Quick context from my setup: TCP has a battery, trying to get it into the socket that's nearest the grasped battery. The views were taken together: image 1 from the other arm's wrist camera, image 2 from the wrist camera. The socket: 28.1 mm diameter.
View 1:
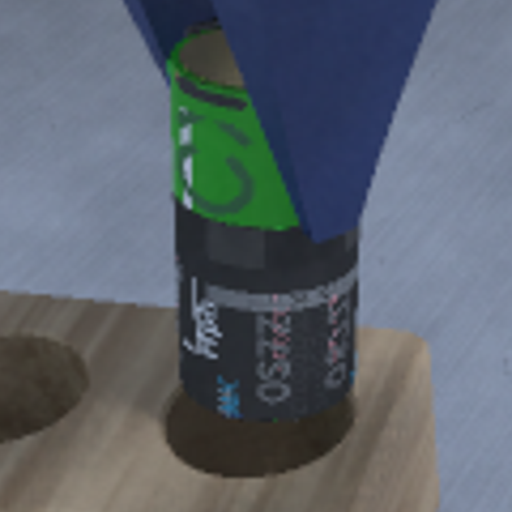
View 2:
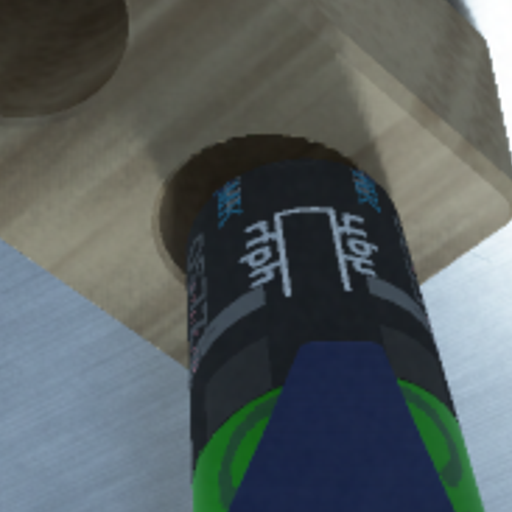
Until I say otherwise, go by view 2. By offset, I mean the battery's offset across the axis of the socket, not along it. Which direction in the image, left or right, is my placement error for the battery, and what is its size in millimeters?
Right, 3.1 mm
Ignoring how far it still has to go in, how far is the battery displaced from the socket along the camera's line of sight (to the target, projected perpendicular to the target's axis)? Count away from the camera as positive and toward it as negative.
-1.9 mm
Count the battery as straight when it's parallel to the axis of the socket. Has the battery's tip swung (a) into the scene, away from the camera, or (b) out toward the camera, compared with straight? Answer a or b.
a
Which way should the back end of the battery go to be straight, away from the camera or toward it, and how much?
Away from the camera, 2.8 degrees.
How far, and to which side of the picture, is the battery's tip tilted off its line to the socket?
8.4° to the left
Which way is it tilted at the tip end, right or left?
left
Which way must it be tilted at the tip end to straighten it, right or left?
right
